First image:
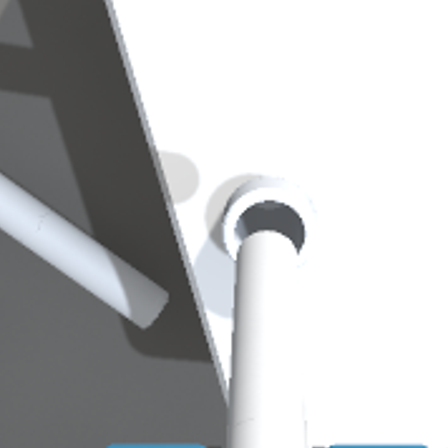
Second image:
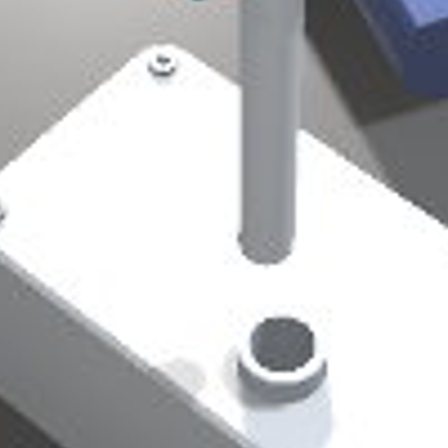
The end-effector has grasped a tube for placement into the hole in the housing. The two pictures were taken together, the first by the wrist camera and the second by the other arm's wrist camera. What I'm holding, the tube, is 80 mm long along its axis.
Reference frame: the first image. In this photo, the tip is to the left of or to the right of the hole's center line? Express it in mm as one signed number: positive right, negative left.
-0.4
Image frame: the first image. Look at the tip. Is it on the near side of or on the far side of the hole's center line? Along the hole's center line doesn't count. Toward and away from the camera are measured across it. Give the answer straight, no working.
Near side
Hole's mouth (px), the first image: (269, 234)
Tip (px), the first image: (266, 259)
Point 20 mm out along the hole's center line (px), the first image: (270, 284)
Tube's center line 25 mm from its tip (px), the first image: (266, 335)
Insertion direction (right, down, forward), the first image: [0.00, -0.36, 0.93]
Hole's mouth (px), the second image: (282, 344)
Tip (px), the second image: (266, 242)
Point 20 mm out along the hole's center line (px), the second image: (285, 268)
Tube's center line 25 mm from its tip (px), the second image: (269, 135)
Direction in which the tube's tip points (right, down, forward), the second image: [0.06, 0.59, 0.81]
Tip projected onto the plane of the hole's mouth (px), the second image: (264, 326)
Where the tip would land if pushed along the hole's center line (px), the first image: (266, 206)
